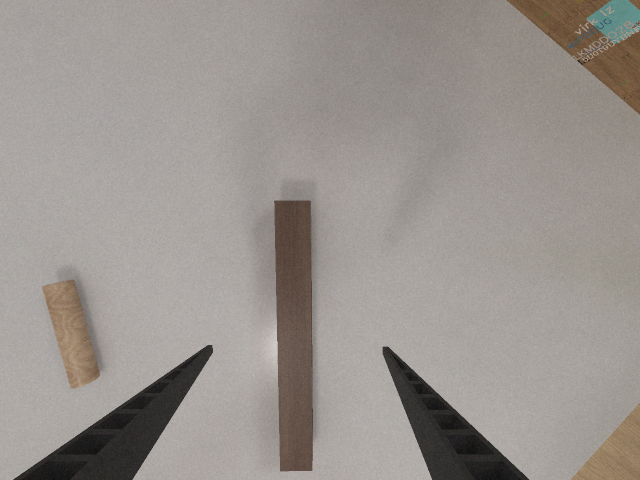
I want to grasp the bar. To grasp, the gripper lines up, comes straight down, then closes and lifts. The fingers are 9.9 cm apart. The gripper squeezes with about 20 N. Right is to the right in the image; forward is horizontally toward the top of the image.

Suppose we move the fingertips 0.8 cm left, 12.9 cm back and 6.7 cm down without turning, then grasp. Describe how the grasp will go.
It's held firmly, and lifts cleanly.

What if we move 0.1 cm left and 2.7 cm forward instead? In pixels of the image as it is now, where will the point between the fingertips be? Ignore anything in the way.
[296, 305]

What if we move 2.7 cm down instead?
[300, 329]
